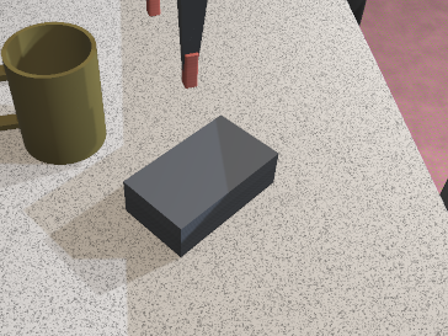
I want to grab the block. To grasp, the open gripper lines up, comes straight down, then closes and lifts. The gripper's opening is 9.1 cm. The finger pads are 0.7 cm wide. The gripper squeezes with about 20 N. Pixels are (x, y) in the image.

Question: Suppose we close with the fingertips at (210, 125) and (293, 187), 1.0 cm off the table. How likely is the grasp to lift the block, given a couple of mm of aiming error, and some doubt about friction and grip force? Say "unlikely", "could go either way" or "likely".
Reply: could go either way
